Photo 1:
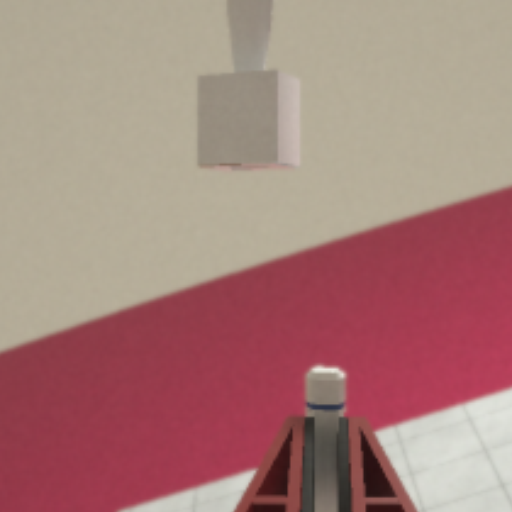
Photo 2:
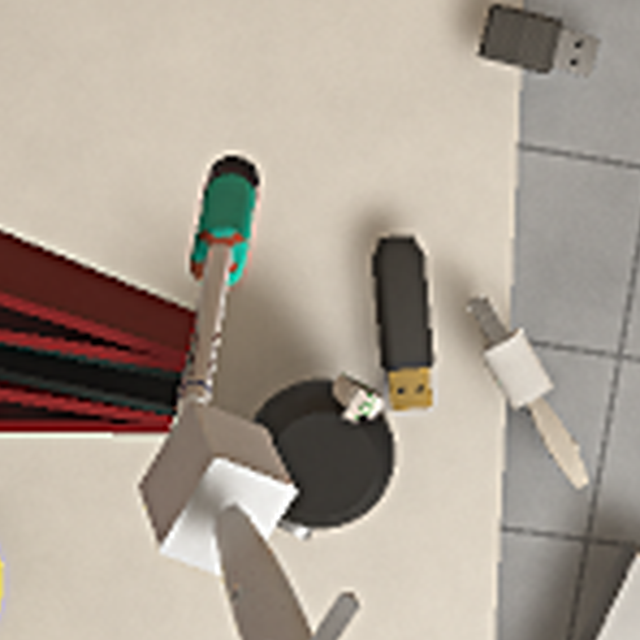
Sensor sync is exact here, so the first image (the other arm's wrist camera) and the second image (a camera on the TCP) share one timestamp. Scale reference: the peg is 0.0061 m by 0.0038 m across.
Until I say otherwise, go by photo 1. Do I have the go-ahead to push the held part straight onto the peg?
Not yet. Swing the held part's back end 16 degrees towards the camera, pivoting on its leading end. Roll it 14 degrees counterclockwise, as seen from its back end. Shift the held part 11.6 mm right and 2.0 mm towards the camera. Then slide it straight on.
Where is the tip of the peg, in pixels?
[325, 369]
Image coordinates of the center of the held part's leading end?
[249, 167]
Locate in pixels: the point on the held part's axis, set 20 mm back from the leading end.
[249, 36]
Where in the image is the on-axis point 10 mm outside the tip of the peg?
[326, 309]
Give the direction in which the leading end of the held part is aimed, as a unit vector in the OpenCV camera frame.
[0.00, 0.99, 0.14]
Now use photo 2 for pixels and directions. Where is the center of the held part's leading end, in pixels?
[202, 458]
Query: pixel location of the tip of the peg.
[189, 420]
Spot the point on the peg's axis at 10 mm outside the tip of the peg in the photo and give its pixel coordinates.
[183, 455]
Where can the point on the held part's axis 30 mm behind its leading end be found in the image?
[263, 606]
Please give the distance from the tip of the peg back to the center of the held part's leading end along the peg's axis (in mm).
31.7 mm
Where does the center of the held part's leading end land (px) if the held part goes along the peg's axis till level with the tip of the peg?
[219, 343]
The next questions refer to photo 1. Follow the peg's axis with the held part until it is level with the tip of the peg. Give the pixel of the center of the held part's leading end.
[252, 365]
